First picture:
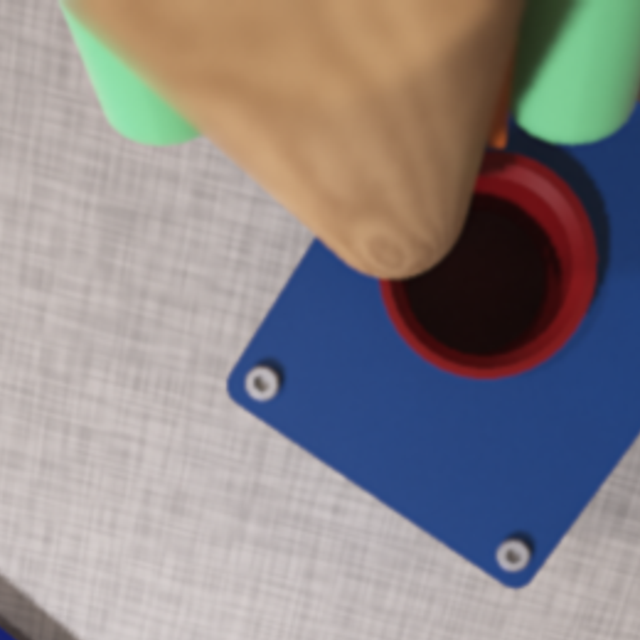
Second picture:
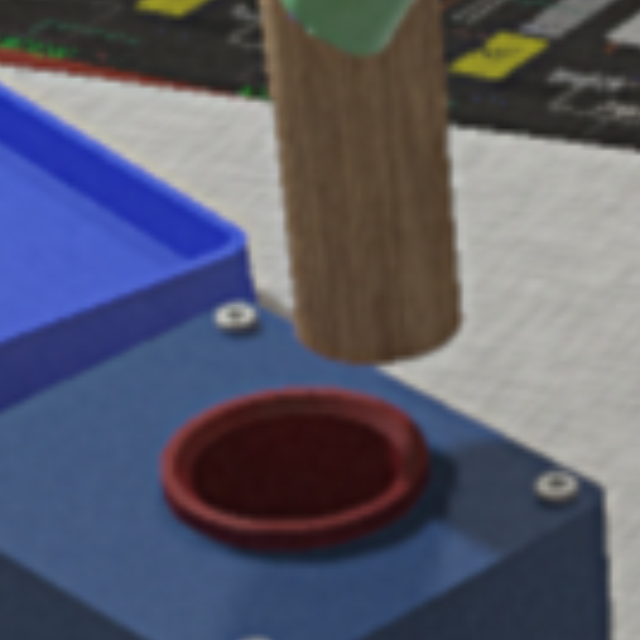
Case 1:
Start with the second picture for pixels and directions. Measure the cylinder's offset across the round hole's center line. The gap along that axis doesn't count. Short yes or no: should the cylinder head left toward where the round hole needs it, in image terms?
Yes

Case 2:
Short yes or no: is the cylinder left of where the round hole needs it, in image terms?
No

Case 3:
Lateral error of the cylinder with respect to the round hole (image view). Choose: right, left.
Right

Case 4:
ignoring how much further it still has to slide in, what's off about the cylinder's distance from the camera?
it's too far

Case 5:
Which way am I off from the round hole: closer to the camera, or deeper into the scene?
Deeper into the scene.

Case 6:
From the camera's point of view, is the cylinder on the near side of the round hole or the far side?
The far side.
